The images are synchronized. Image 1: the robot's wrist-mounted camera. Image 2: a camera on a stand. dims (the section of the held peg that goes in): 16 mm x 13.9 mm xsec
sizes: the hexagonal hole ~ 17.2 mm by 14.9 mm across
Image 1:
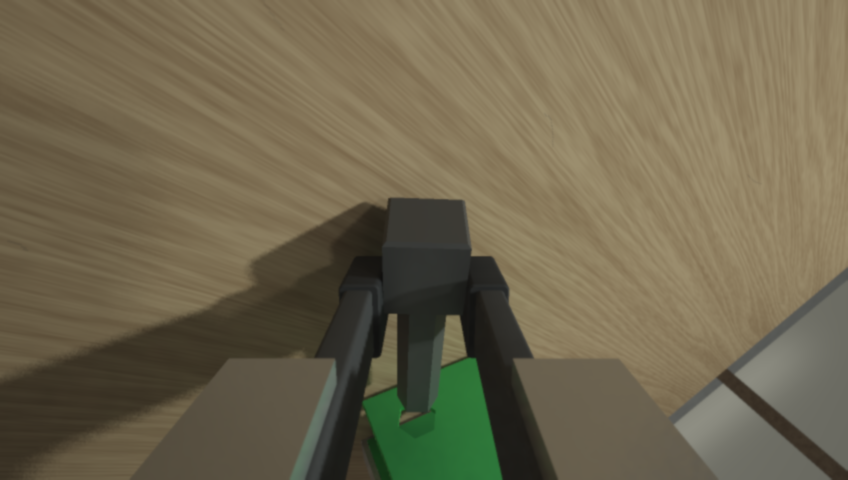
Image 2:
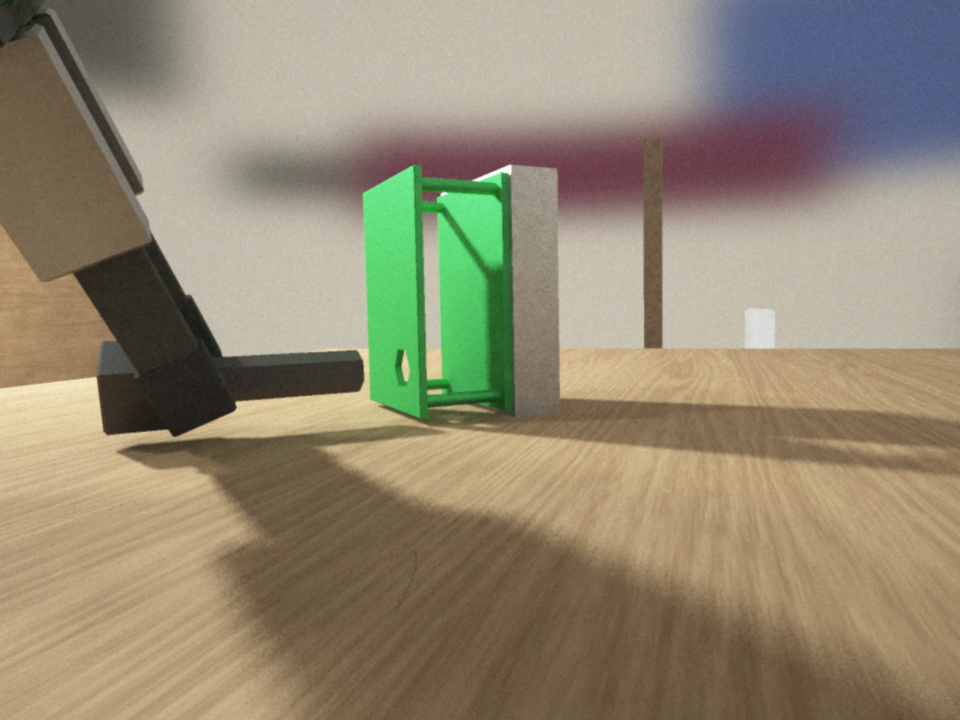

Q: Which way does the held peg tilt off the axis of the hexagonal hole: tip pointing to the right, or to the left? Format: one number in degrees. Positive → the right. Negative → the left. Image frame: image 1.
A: -1

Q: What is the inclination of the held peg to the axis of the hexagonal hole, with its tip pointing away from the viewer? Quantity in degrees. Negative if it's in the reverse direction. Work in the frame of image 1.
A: -1
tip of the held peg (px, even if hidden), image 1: (417, 397)
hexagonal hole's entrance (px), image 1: (417, 418)
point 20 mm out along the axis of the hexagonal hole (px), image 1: (417, 392)
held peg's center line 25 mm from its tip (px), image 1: (419, 358)
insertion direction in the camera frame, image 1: [-0.02, 0.78, 0.63]
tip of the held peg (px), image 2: (360, 370)
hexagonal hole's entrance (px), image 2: (401, 368)
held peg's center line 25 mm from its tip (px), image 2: (292, 375)
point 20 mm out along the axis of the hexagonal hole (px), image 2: (351, 371)
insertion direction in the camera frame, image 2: [0.90, -0.05, 0.44]
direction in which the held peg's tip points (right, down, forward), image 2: [0.91, -0.06, 0.41]
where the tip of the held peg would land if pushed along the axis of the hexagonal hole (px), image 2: (402, 368)
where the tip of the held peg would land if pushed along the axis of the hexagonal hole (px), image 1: (416, 418)
